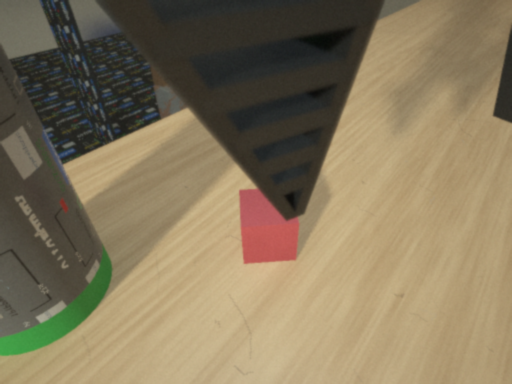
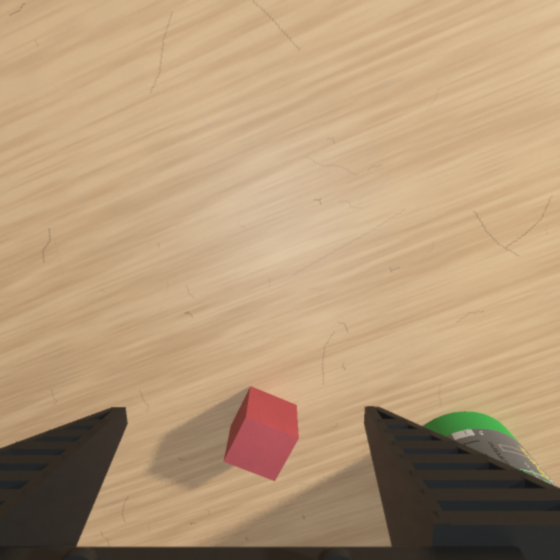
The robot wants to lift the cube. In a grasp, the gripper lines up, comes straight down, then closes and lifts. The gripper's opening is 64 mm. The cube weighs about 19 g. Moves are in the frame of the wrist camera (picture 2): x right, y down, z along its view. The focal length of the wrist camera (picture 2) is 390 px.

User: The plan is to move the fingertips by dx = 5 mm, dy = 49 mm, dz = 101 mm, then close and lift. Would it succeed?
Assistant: Yes.

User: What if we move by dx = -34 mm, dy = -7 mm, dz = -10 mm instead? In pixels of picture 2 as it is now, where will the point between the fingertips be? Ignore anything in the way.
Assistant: (101, 402)

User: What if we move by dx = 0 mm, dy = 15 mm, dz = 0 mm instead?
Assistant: (245, 471)

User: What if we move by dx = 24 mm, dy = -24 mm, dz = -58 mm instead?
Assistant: (400, 382)
